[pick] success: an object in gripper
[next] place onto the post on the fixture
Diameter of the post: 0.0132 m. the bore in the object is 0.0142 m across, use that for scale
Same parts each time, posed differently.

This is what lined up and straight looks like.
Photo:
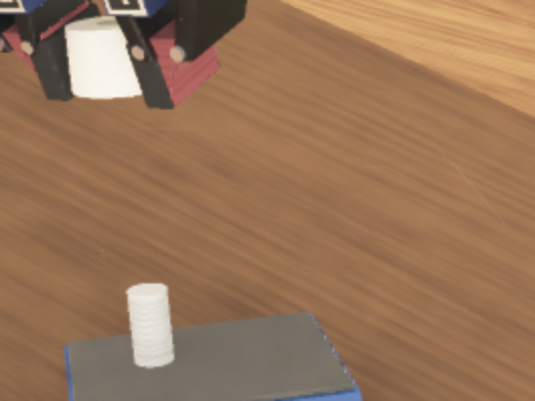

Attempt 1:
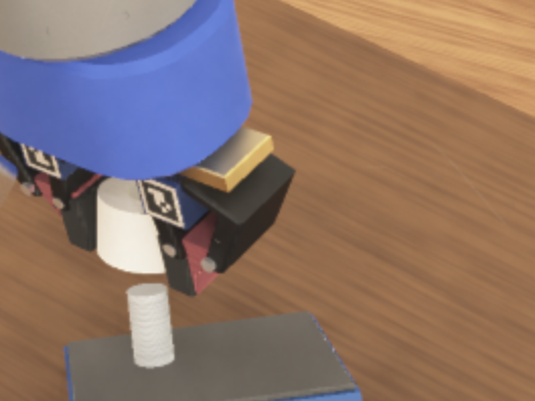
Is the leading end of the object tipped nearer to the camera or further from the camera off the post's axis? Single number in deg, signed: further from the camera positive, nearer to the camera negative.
10

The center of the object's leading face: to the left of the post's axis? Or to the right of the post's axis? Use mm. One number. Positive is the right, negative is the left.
1.9
